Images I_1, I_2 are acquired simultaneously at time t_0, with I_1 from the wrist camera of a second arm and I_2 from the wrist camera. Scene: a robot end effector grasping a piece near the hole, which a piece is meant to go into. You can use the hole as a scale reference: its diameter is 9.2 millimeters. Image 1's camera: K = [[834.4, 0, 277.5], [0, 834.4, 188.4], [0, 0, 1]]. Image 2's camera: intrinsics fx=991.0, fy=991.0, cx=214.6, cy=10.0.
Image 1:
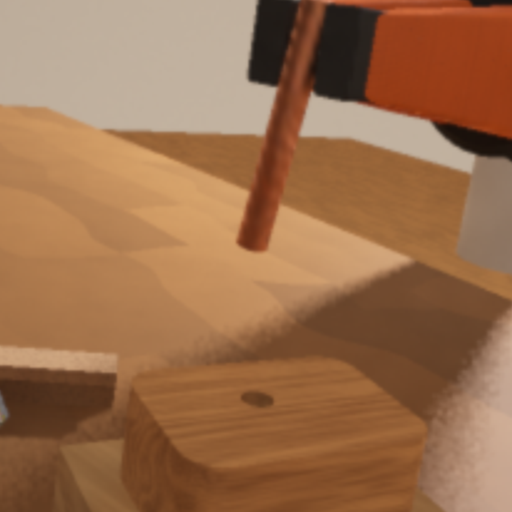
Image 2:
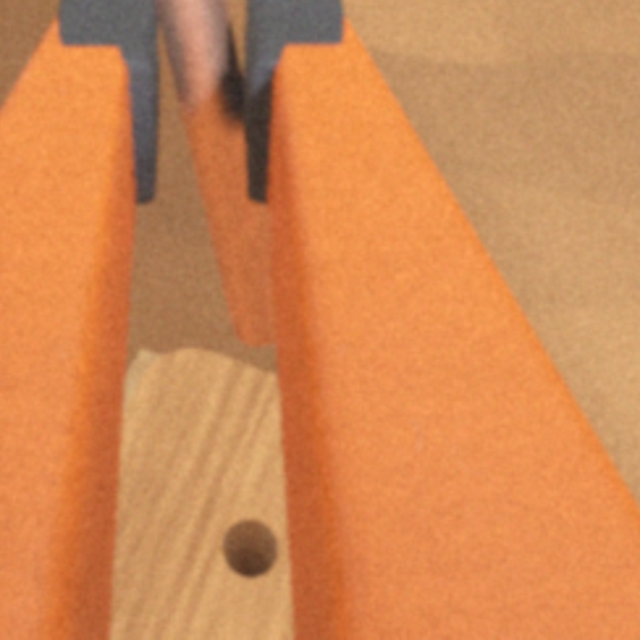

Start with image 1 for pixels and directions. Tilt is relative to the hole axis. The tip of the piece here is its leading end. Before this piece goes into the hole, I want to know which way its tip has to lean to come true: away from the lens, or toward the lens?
Toward the lens

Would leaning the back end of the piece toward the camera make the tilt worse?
Yes

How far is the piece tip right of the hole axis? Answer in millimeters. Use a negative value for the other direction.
-7.3

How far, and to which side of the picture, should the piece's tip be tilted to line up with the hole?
7° to the right

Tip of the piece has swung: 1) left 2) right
1

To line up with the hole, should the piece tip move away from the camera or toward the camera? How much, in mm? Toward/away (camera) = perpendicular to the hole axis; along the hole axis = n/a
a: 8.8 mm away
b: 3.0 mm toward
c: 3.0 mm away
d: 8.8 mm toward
a

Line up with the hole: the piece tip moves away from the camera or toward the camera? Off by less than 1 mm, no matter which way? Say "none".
away
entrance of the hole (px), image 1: [257, 399]
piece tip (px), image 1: [251, 245]
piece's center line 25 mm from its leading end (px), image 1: [277, 151]
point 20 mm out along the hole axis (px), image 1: [268, 329]
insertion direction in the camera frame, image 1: [-0.15, 0.97, 0.20]
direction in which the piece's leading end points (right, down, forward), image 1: [-0.26, 0.92, 0.31]
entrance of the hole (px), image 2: [250, 548]
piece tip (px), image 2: [259, 322]
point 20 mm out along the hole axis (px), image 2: [254, 486]
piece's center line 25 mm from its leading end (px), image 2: [234, 204]
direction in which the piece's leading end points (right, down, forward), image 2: [0.16, 0.79, 0.59]
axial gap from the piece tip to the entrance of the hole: 44.3 mm
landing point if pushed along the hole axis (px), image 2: [250, 478]
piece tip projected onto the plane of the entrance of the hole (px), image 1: [227, 410]
